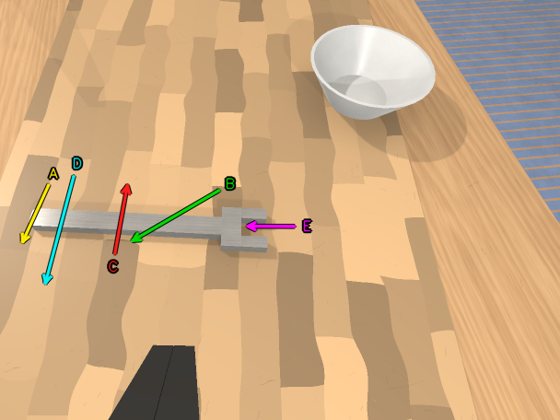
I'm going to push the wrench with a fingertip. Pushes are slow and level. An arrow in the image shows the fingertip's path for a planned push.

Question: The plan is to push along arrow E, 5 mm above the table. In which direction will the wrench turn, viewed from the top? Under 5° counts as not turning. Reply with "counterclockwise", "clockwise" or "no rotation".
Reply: no rotation
